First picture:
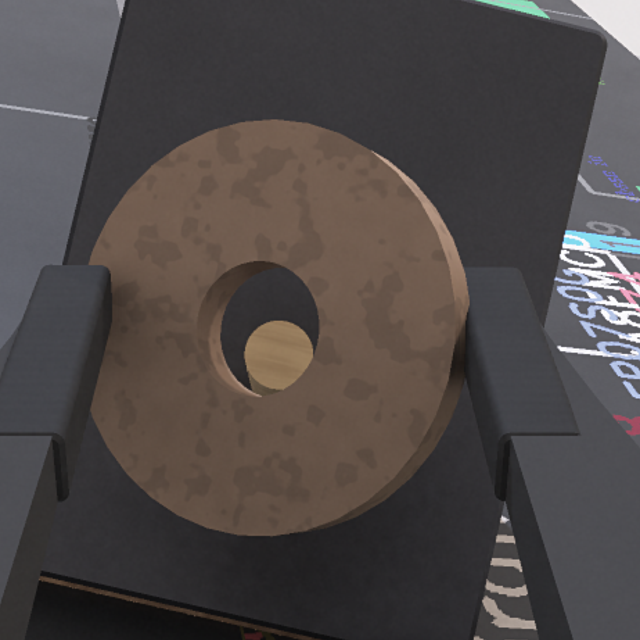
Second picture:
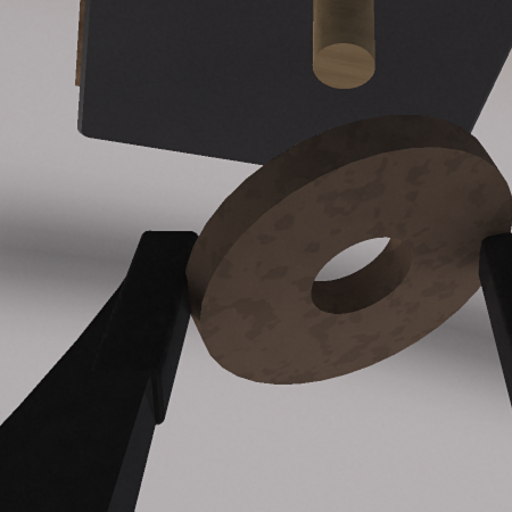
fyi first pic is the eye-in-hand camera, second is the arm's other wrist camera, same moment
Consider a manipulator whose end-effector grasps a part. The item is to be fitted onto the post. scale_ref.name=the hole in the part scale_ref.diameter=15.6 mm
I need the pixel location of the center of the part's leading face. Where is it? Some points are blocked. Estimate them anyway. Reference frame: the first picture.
(279, 333)
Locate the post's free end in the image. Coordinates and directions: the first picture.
(279, 354)
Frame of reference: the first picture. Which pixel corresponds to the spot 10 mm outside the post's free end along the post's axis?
(278, 346)
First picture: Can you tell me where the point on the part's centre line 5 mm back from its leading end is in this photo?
(262, 329)
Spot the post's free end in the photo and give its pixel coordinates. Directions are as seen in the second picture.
(343, 66)
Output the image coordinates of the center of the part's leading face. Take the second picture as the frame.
(343, 243)
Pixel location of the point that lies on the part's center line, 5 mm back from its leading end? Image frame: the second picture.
(357, 269)
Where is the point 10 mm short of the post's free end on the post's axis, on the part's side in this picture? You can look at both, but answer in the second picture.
(344, 114)
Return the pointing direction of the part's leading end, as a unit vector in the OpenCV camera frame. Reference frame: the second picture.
[-0.42, -0.78, 0.46]
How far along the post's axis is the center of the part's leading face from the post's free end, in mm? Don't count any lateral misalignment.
35.7 mm
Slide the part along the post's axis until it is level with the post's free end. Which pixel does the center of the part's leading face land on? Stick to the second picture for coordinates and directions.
(343, 59)
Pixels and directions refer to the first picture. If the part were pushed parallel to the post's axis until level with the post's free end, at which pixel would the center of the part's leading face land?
(279, 365)
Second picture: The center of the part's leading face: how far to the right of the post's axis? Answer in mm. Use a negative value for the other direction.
-0.1
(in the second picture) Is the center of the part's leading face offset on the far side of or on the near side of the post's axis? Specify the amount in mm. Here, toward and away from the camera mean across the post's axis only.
Near side, 1.5 mm
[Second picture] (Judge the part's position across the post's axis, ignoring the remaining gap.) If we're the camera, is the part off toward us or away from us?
toward us
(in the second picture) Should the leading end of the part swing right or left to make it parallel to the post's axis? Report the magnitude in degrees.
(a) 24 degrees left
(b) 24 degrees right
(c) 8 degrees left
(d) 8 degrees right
b
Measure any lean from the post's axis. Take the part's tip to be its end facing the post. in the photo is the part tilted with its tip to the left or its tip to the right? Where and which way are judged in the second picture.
left
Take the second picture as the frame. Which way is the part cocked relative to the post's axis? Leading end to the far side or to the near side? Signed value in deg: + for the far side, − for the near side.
2
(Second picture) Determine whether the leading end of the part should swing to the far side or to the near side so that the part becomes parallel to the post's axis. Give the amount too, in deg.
Near side, 2 degrees
